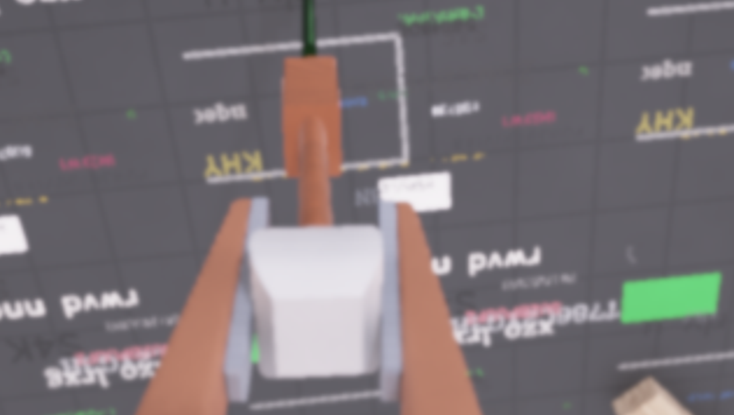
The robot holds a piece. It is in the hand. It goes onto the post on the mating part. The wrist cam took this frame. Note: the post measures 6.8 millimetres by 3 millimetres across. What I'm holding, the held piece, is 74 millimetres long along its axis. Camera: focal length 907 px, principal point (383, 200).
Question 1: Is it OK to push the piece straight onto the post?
Yes. It's lined up and straight, so slide it straight on.
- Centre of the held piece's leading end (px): (310, 90)
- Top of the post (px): (309, 59)
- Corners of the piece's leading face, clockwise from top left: (284, 57), (335, 56), (336, 121), (286, 123)
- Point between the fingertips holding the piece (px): (324, 212)
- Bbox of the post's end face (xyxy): [302, 43, 317, 75]
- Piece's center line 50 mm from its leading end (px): (315, 231)
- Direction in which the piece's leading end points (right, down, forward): [-0.08, -0.50, 0.86]
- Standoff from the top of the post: 16 mm
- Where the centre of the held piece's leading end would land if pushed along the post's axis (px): (309, 59)
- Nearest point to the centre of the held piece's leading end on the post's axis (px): (310, 89)
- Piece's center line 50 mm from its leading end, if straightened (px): (315, 232)
